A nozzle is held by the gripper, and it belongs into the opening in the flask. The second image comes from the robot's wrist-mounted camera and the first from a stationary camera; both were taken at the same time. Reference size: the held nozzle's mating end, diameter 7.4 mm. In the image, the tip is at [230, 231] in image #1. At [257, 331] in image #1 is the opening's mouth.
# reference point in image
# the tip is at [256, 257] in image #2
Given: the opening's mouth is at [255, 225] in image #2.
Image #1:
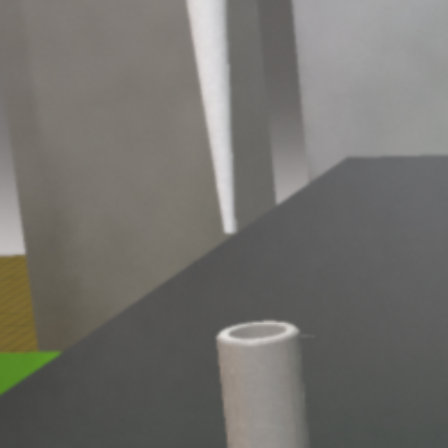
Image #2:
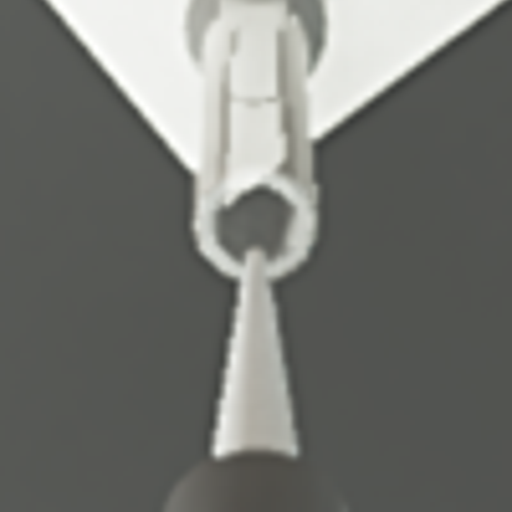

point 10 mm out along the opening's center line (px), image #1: [250, 260]
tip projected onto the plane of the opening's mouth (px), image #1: [240, 331]
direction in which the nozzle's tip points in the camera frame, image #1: [0.06, 0.94, 0.32]
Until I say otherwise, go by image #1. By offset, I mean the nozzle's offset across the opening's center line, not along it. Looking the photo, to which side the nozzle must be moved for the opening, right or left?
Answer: Right
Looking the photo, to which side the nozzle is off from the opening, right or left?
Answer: Left
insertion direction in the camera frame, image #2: [0.00, -0.52, 0.85]
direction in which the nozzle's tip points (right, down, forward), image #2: [0.00, -0.52, 0.85]
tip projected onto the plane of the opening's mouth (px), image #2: [256, 199]
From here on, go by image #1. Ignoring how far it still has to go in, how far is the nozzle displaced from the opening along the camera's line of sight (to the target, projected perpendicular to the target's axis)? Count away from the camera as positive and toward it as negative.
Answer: +1.1 mm
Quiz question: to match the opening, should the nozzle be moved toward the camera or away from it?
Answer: Toward it
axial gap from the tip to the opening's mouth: 14.0 mm
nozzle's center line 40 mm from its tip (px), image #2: [256, 463]
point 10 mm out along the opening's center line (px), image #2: [255, 267]
